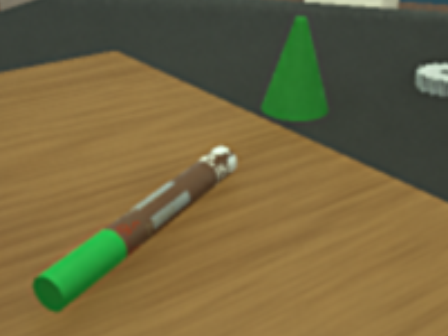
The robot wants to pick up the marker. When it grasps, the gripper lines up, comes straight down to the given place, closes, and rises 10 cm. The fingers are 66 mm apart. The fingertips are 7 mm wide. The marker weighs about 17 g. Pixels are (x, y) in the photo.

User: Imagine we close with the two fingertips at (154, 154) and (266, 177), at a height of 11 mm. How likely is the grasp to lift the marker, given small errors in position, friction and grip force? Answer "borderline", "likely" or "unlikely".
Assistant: borderline
